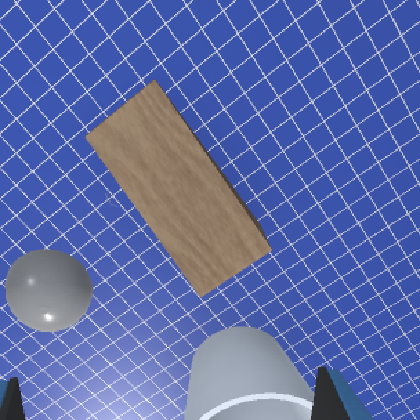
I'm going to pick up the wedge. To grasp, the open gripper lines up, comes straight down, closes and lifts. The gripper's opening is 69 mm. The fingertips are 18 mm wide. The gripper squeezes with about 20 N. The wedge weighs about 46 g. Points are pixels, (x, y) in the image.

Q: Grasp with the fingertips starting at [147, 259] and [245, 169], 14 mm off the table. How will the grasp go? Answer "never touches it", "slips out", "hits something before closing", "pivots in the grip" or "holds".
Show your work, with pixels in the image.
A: Way in: clear.
The fingers overlap it by 13 mm from their tips.
Width at the pads: 45 mm
Once gripped, the pads press on it about 5° from head-on.
Weight: about 46 g
Center of mass: [193, 208], 3 mm horizontally from the middle of where it's gripped
The pads can hold that.
Answer: holds
